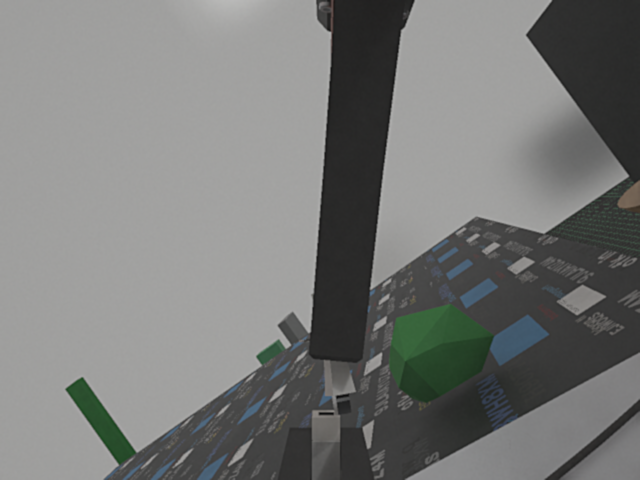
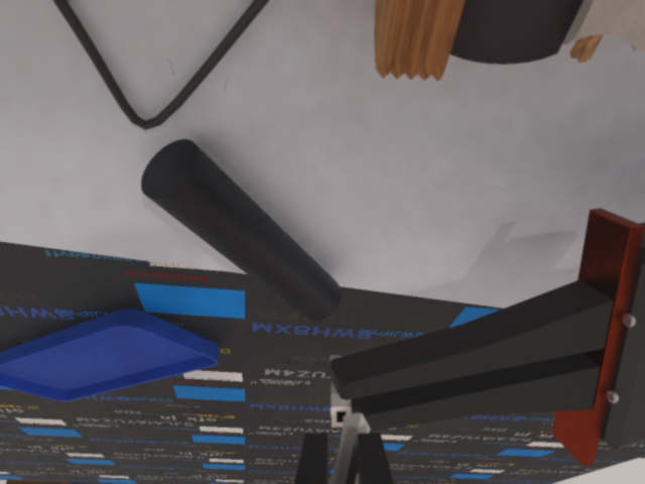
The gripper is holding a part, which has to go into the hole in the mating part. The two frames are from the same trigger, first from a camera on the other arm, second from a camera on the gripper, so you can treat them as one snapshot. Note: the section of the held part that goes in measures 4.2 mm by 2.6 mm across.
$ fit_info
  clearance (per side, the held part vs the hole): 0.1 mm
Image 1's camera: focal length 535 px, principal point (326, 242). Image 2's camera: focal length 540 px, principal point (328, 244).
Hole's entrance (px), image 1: (326, 413)
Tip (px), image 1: (343, 414)
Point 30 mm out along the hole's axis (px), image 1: (326, 312)
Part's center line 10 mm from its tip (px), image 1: (338, 378)
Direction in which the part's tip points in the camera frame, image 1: [0.15, 0.97, -0.21]
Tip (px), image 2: (360, 408)
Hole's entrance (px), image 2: (341, 416)
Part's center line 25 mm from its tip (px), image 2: (344, 475)
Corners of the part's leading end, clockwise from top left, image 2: (353, 404), (361, 403), (366, 412), (358, 413)
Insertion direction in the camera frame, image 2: [0.01, -0.38, 0.92]
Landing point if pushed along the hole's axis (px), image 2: (359, 404)
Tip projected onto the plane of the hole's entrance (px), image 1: (343, 421)
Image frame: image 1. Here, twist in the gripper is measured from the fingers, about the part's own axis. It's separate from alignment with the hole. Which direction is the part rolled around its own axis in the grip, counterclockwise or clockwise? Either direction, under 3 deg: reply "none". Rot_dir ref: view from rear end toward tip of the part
Counterclockwise
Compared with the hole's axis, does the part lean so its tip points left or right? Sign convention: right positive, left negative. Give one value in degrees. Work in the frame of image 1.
+9
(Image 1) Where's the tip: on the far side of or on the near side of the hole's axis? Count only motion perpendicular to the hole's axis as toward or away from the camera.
Near side
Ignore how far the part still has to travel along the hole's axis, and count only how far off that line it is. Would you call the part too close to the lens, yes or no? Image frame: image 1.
Yes
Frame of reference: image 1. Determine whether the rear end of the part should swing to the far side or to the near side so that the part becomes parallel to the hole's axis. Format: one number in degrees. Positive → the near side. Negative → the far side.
+13
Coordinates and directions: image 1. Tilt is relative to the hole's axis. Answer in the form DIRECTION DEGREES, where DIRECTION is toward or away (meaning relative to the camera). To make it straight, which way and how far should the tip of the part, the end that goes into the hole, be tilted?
away 13
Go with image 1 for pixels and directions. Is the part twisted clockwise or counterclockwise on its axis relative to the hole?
Counterclockwise
